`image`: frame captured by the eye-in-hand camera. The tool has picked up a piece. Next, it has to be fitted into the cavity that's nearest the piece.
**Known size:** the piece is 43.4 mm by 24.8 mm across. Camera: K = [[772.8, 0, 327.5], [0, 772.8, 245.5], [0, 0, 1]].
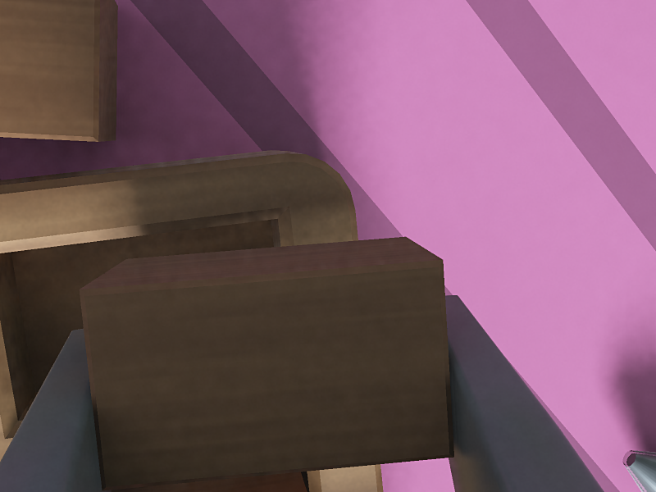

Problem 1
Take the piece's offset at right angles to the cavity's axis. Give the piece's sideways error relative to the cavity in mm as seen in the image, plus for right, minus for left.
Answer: +20 mm
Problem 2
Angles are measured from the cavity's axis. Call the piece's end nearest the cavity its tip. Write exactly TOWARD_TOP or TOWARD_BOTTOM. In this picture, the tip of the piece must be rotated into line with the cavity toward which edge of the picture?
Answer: TOWARD_TOP
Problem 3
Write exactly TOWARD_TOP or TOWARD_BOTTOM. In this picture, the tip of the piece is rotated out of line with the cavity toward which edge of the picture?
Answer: TOWARD_BOTTOM
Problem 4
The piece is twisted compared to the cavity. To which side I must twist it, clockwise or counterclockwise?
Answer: Counterclockwise
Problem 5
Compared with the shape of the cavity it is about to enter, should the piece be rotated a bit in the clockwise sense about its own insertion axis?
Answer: No
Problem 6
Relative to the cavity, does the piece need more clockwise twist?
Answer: No.
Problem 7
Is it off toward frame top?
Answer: Yes
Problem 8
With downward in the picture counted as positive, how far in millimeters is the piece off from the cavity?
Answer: -1 mm
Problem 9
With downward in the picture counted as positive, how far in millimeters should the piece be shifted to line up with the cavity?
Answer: +1 mm
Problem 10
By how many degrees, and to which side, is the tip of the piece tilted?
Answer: 6° to the right
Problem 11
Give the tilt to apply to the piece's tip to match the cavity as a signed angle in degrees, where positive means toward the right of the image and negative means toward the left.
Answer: -6°
